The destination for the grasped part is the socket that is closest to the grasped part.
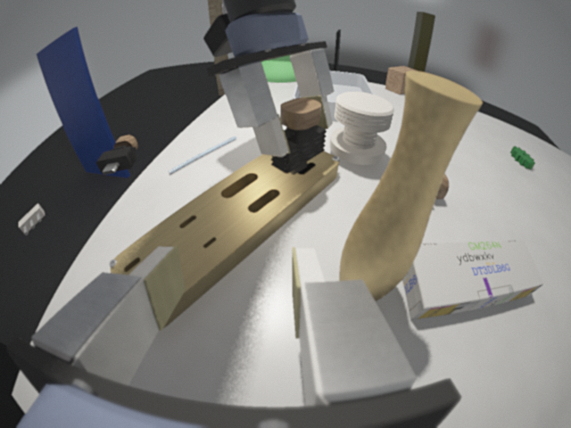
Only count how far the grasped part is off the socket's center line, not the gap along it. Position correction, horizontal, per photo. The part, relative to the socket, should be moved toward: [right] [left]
Right
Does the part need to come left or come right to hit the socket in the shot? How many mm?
Right, 6 mm
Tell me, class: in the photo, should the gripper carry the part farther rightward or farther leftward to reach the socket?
It should carry it farther rightward.
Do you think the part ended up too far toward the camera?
Yes
